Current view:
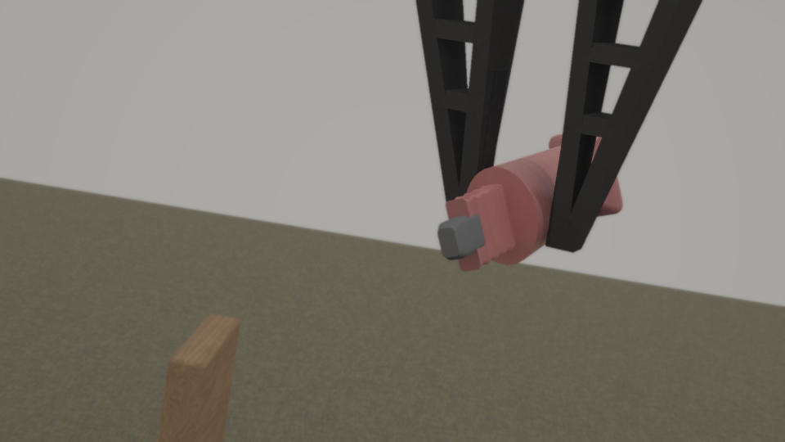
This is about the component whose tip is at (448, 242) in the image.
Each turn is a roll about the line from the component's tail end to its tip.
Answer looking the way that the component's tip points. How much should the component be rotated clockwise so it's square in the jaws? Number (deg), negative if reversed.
-21
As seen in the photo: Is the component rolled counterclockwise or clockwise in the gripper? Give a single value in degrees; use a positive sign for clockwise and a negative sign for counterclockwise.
-21
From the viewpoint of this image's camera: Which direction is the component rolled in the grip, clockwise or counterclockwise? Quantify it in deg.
21 degrees counterclockwise
